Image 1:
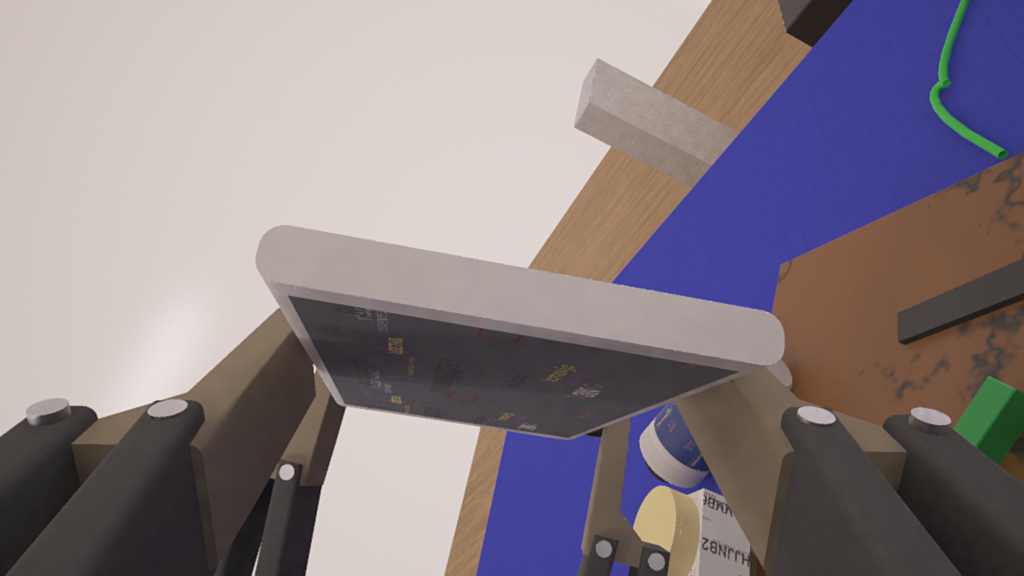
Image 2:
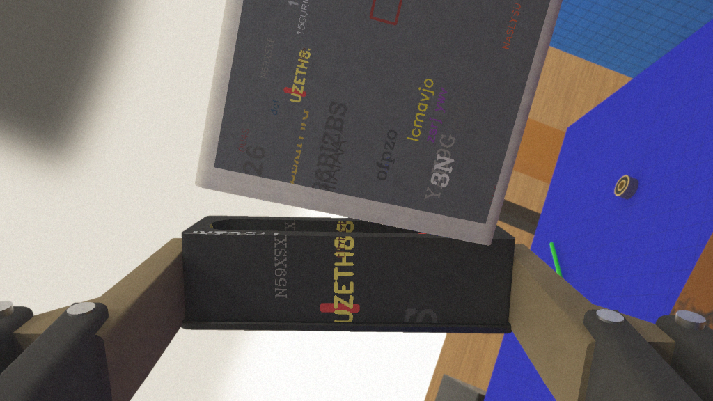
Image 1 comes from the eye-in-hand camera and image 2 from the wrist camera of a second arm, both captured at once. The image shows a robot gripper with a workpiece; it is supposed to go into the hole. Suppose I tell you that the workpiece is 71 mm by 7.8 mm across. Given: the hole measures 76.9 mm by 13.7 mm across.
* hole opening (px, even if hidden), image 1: (477, 354)
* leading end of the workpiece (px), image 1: (459, 409)
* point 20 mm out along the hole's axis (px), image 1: (471, 335)
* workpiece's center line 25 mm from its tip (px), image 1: (467, 396)
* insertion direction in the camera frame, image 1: [0.04, 0.36, 0.93]
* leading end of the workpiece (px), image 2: (349, 214)
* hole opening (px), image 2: (349, 226)
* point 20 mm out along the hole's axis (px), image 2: (350, 154)
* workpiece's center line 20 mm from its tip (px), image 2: (368, 130)
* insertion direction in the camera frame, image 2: [-0.02, 0.98, 0.17]
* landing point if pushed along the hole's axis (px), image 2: (348, 244)
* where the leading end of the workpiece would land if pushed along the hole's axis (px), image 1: (462, 414)
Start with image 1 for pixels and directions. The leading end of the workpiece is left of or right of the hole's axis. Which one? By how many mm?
4.3 mm left
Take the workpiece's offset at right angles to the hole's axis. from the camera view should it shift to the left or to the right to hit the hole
to the right
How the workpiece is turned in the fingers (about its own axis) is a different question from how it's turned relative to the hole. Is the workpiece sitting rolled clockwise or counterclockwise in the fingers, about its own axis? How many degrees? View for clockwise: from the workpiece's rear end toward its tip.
7° clockwise
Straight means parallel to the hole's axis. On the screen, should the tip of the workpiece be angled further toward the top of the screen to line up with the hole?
No
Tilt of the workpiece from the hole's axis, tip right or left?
left
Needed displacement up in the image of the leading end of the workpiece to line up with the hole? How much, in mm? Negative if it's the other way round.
18.6
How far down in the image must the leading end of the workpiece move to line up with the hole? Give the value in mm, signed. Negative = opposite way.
-18.6
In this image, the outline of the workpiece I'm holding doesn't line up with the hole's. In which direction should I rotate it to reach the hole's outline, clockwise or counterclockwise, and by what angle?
Clockwise, 6°.
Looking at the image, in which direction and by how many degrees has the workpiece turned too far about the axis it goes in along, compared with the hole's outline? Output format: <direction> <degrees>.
counterclockwise 6
